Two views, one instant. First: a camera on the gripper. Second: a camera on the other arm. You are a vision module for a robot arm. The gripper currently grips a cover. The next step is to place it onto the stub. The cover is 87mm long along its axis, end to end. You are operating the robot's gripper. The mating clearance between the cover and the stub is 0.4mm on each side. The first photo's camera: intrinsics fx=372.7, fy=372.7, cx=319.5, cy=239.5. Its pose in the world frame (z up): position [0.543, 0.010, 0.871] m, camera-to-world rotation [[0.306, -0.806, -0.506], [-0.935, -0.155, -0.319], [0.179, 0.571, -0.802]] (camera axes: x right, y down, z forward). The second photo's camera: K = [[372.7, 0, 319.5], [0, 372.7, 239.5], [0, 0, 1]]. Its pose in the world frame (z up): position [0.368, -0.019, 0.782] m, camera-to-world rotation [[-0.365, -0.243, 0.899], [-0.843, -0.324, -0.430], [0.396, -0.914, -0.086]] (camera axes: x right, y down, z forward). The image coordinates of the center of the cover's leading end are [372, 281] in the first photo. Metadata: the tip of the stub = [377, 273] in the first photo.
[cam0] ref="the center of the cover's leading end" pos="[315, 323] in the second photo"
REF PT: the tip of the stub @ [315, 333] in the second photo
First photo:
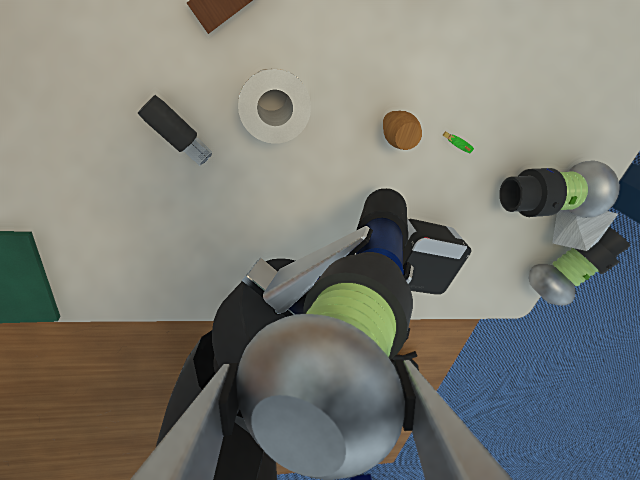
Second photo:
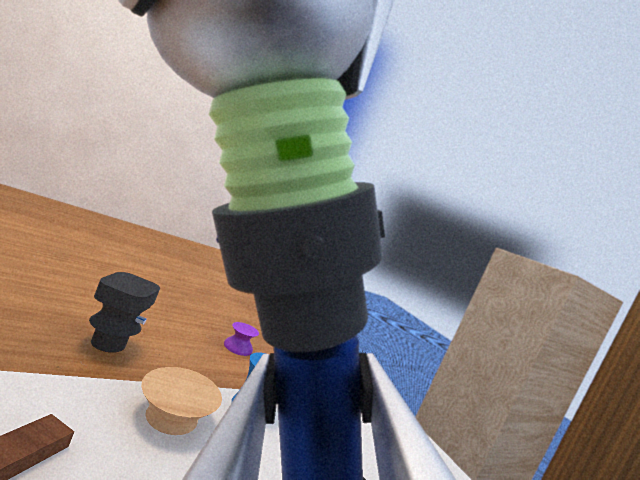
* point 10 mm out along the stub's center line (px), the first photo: [375, 283]
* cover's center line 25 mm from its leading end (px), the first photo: [358, 309]
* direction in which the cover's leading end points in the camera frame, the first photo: [0.34, -0.34, 0.88]
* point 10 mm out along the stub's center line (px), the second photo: [314, 298]
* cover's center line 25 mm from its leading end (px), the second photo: [299, 231]
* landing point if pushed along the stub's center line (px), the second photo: [315, 337]
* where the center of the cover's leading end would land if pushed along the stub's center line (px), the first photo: [373, 277]
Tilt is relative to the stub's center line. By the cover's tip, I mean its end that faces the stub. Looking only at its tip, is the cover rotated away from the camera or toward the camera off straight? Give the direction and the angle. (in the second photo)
Away from the camera, 6°
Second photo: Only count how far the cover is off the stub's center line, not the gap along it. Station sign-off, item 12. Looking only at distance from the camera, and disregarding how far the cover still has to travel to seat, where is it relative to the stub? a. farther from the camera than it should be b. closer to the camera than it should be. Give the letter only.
b
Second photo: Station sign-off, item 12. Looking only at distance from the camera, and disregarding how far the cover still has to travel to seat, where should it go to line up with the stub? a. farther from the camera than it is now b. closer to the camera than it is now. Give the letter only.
a
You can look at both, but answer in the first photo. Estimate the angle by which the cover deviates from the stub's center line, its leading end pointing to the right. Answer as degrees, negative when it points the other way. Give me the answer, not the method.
8
